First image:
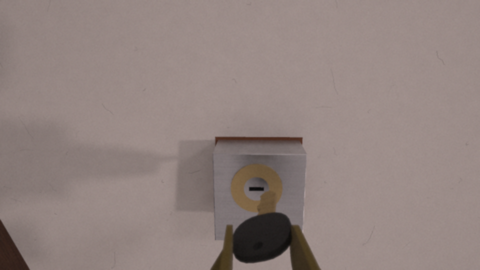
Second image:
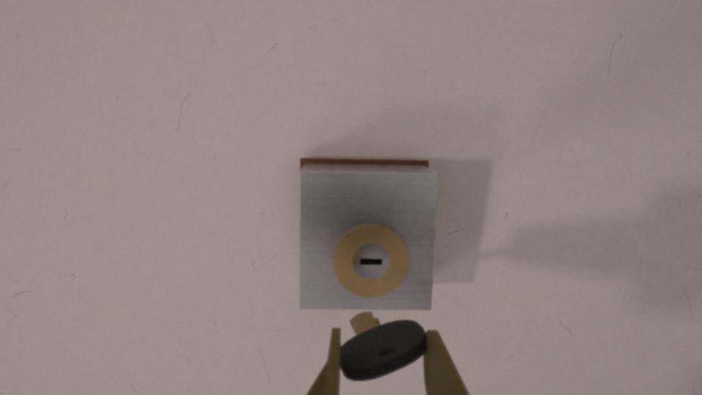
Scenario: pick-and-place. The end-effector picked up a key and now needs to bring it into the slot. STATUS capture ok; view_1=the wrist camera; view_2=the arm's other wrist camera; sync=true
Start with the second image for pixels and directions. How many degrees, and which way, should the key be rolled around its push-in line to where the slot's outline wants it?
20° clockwise.

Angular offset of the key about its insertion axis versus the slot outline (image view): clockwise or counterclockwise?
counterclockwise

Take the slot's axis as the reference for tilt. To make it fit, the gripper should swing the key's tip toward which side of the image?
Right

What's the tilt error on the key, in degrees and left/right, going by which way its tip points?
9° left

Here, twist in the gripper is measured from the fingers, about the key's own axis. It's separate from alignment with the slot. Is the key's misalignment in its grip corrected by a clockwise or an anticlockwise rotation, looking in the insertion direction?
Clockwise

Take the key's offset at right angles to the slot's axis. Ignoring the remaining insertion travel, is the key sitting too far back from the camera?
Yes.

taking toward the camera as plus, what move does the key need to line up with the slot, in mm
+9 mm

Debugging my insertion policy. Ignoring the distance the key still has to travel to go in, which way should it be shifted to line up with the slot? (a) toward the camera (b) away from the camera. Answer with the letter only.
a

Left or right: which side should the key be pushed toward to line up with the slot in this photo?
right

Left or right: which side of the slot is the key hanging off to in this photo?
left

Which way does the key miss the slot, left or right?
left

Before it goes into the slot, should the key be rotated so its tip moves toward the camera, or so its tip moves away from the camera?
It should be rotated so its tip moves toward the camera.
